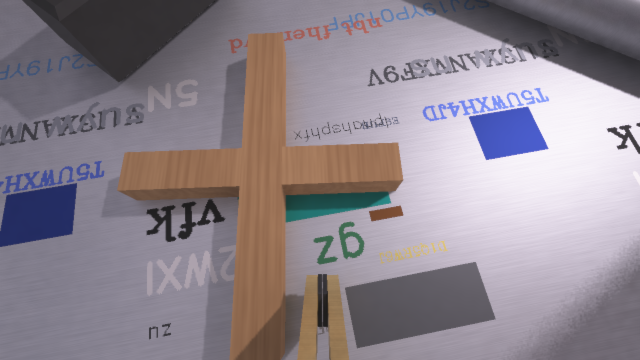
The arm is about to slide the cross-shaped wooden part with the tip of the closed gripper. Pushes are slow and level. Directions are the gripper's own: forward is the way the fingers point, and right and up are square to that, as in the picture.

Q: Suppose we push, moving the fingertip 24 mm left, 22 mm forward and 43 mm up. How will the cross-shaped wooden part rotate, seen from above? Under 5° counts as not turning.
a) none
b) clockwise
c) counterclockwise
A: a
